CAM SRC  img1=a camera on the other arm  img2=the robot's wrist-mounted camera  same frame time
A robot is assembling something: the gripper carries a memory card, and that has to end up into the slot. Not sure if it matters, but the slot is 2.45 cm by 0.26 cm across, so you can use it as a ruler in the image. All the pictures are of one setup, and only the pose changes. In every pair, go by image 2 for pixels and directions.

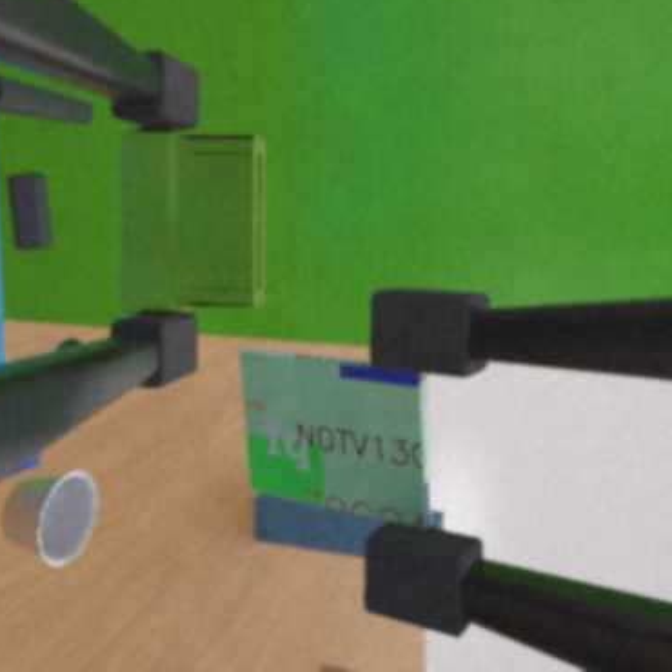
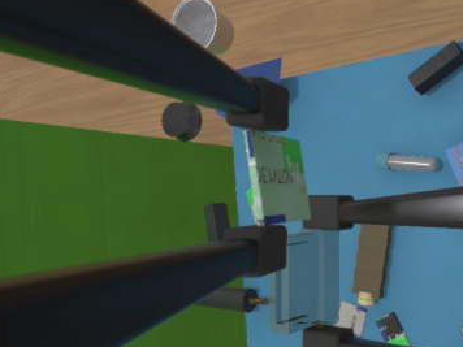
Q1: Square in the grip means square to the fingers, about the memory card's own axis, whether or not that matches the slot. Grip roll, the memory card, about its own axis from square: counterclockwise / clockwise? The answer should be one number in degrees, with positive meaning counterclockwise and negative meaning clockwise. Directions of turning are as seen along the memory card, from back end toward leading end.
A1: 10

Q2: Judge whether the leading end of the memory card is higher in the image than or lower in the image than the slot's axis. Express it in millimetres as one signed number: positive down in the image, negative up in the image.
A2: -31
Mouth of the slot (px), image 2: x=278, y=284
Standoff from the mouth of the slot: 1 mm

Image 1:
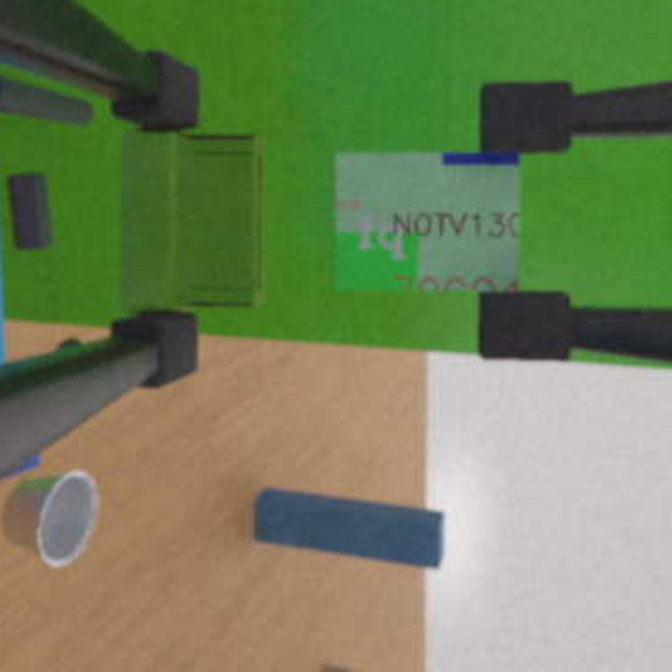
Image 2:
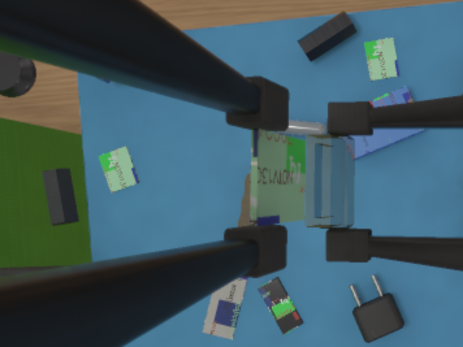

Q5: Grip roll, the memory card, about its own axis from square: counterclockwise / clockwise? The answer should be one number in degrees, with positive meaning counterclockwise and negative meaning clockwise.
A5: 0

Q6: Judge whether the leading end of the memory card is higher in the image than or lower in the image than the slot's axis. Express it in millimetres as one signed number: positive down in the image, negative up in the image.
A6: 0
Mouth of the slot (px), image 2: x=318, y=180
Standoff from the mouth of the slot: 14 mm

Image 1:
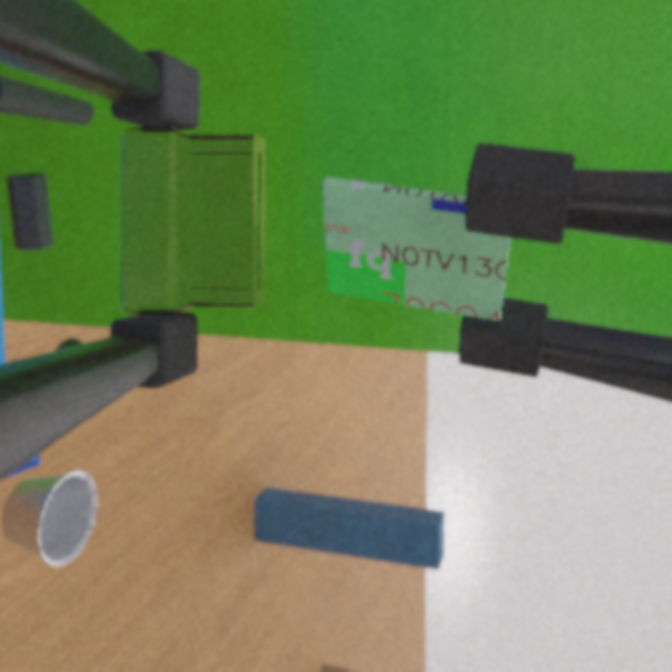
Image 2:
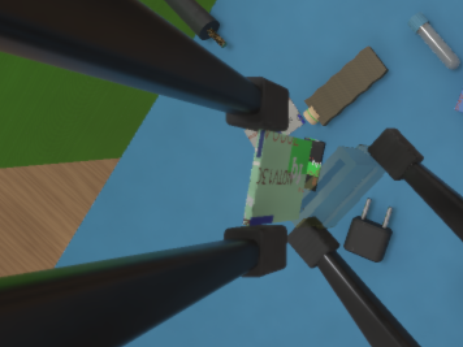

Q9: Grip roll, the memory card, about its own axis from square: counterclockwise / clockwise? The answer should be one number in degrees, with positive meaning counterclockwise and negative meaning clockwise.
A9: -10

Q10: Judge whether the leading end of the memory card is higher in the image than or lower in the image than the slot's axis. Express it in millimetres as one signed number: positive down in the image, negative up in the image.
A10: -2
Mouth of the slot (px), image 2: x=318, y=187
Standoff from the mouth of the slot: 12 mm

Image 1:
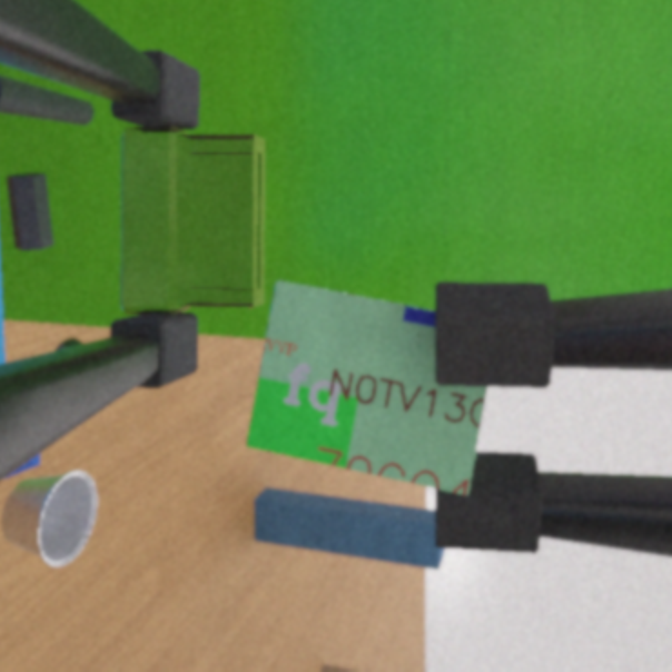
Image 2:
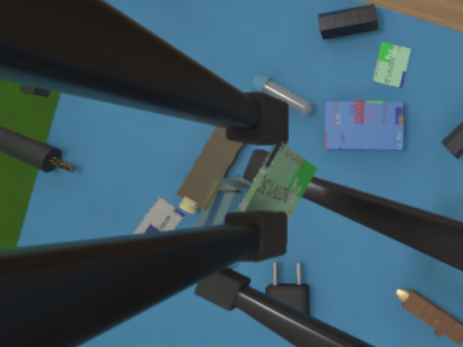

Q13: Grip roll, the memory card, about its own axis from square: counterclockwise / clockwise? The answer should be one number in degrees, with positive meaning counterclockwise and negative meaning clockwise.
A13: -27

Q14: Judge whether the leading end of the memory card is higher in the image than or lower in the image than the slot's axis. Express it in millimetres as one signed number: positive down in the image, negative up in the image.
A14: -5
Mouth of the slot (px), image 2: x=207, y=225
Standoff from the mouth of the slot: 7 mm

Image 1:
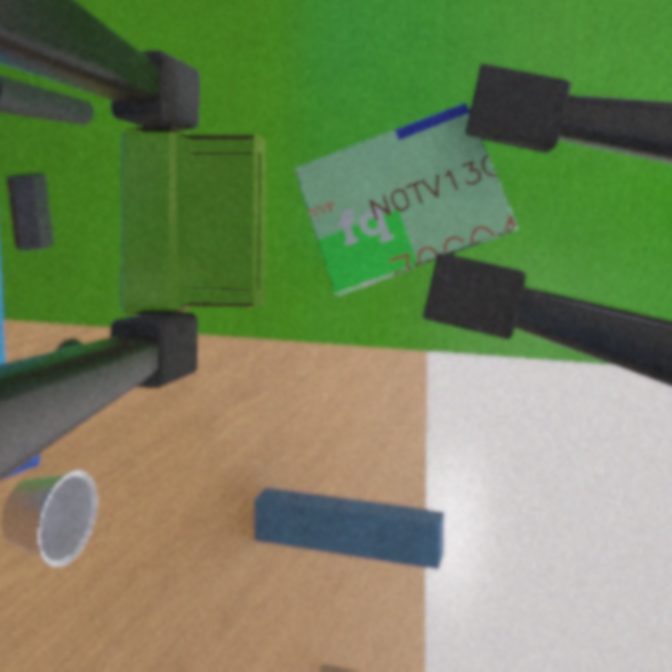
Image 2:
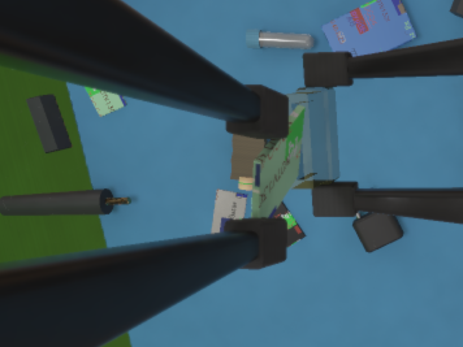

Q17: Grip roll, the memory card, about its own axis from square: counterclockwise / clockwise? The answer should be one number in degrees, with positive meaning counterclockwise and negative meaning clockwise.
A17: -17

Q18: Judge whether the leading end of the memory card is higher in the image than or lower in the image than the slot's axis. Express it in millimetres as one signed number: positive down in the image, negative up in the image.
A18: 0
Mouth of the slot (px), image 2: x=298, y=142
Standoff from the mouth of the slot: 11 mm
